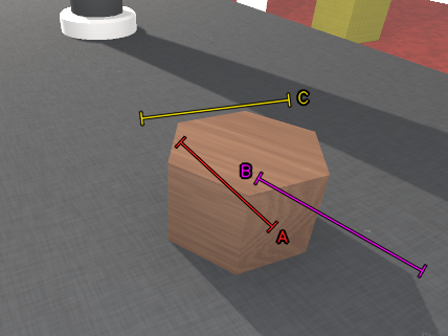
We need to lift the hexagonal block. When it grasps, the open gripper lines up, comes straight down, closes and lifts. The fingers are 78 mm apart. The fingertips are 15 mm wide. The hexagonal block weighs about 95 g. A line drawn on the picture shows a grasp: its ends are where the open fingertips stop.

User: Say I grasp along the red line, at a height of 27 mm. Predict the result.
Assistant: It's held firmly, and lifts cleanly.
